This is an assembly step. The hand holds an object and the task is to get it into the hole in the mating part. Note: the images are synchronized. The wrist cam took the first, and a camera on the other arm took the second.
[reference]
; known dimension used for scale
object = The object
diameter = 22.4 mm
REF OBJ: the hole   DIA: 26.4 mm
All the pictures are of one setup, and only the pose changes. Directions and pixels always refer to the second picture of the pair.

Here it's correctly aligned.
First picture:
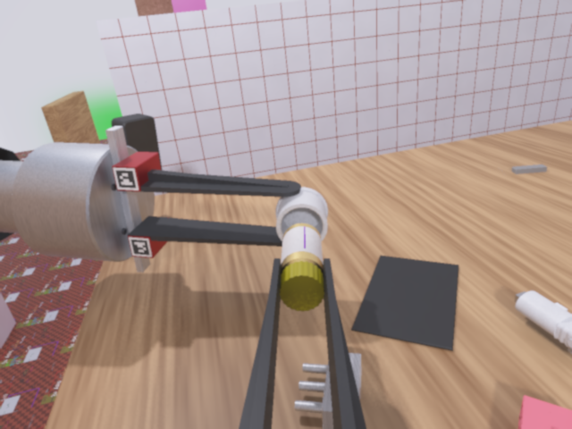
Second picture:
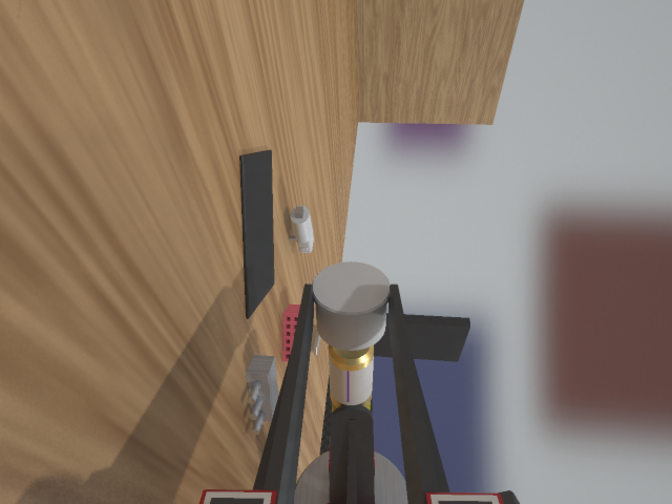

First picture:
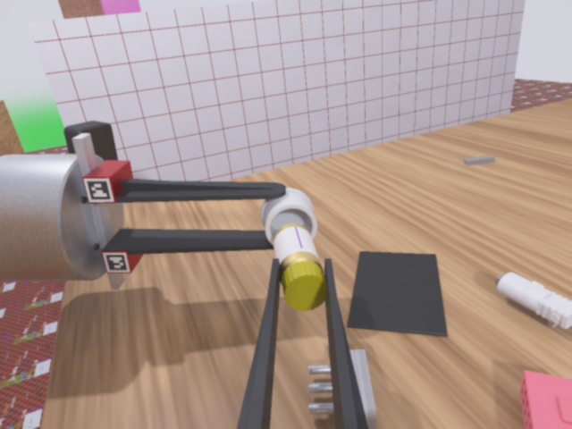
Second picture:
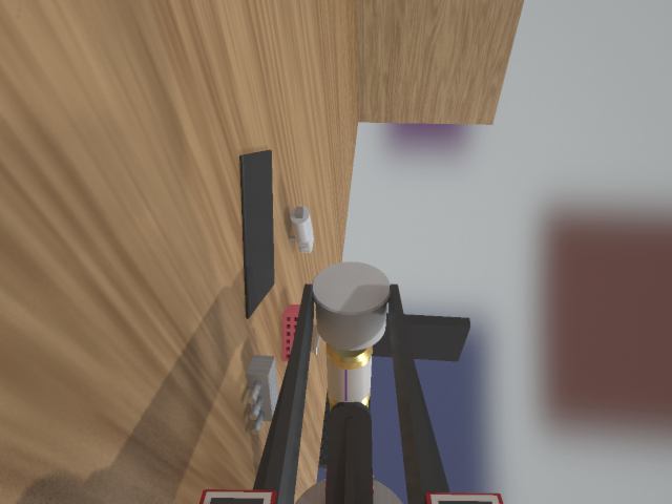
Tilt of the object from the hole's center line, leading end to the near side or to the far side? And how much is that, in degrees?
0°
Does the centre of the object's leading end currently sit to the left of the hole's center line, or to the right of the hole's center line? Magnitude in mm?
Left, 1.0 mm
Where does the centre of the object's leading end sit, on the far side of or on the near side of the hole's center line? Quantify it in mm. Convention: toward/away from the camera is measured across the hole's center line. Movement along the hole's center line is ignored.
Near side, 1.5 mm
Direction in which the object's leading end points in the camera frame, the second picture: [-0.01, -0.80, -0.60]

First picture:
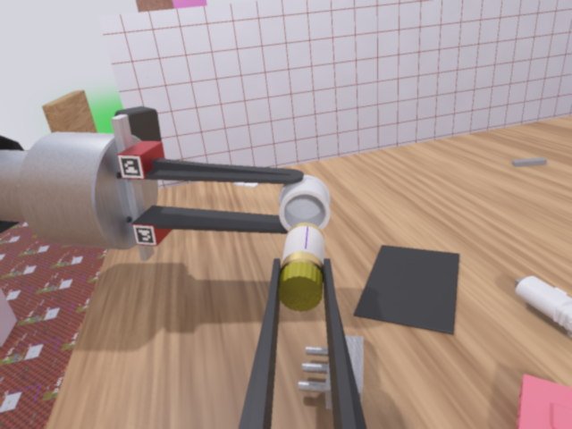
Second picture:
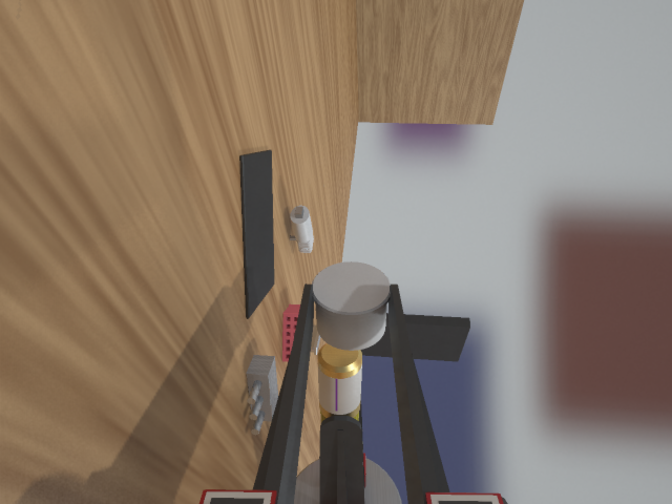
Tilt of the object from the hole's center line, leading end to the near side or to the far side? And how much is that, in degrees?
Far side, 3°
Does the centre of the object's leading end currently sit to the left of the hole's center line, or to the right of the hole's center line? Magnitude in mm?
Left, 5.5 mm
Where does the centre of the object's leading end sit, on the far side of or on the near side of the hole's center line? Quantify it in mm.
Far side, 0.5 mm
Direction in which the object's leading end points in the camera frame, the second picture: [0.01, -0.84, -0.55]

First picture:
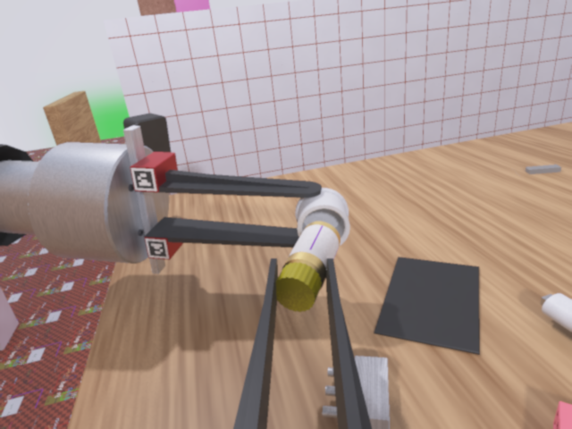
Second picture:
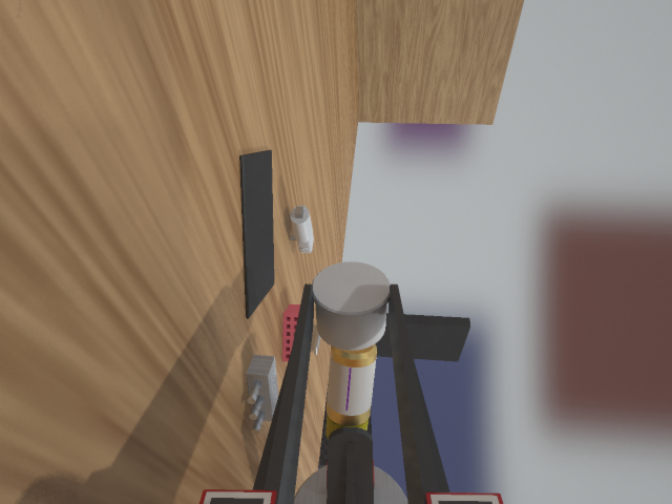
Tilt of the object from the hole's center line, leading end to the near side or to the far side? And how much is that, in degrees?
Far side, 18°
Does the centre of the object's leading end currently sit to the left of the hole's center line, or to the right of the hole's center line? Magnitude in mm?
Right, 1.6 mm
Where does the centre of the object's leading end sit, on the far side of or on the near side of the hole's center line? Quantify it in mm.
Near side, 1.2 mm
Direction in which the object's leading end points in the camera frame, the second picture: [0.07, -0.94, -0.33]

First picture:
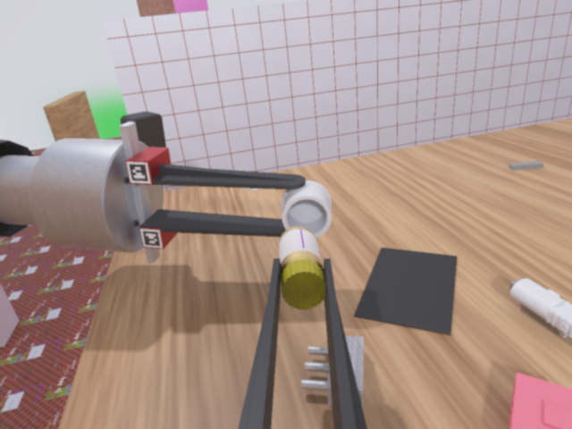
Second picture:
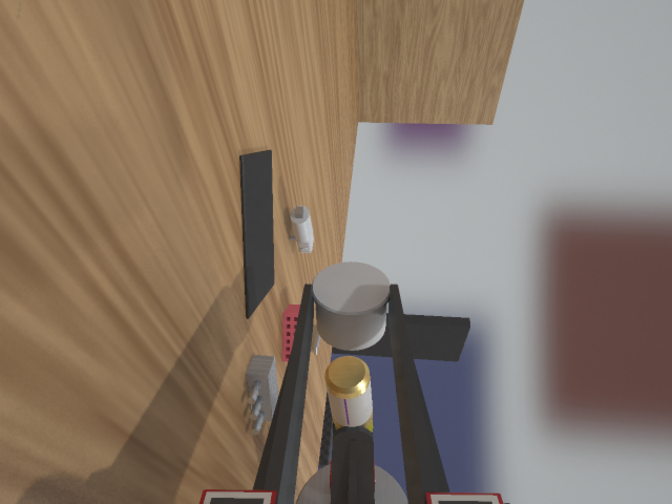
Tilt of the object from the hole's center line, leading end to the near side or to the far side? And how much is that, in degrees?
Near side, 4°
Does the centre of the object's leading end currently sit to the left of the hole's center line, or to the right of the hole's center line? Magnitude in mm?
Left, 2.1 mm
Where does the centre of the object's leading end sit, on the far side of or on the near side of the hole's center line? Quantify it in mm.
Near side, 5.8 mm
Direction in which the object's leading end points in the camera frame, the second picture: [-0.09, -0.76, -0.64]
